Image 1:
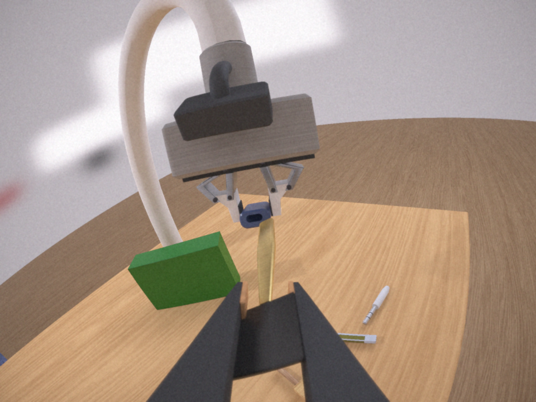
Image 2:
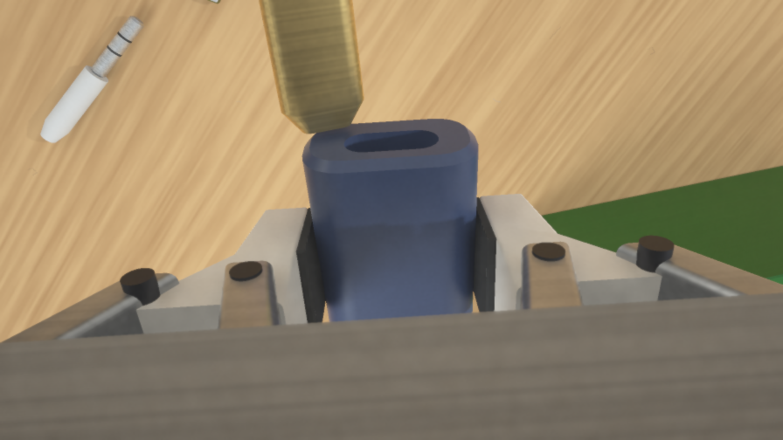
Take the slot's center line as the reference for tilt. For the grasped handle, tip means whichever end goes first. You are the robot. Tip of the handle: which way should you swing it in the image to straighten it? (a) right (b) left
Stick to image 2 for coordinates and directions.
b

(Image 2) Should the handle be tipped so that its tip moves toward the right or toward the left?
Its tip should move toward the left.

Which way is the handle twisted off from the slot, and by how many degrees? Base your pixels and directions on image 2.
Counterclockwise, 17°

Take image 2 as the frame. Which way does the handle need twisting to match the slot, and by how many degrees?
Clockwise, 17°

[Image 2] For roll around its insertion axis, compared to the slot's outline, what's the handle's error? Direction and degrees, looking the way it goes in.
Counterclockwise 17°

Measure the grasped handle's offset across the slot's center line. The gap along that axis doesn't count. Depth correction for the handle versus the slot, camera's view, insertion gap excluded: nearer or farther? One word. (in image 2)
nearer

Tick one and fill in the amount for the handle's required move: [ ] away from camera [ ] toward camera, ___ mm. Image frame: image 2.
Toward camera, 5.5 mm

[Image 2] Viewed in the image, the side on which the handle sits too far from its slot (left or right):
Left

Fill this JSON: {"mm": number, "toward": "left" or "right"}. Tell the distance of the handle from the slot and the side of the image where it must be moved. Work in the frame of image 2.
{"mm": 10.5, "toward": "right"}

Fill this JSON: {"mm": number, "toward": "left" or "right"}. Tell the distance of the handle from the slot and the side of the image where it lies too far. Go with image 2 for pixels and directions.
{"mm": 10.5, "toward": "left"}

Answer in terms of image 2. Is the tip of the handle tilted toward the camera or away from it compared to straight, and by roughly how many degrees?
Toward the camera, 5°

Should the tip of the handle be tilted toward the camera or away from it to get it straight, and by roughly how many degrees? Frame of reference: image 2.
Away from the camera, 5°

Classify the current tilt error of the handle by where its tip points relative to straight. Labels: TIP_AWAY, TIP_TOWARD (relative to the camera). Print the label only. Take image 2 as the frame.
TIP_TOWARD

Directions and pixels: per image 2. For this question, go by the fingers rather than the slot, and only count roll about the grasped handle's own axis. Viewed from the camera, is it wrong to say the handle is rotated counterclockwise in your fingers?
No

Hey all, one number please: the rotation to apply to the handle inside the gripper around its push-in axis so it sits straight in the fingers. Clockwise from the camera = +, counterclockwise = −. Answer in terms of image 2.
27°

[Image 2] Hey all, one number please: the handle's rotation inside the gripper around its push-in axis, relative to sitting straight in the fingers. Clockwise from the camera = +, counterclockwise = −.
-27°
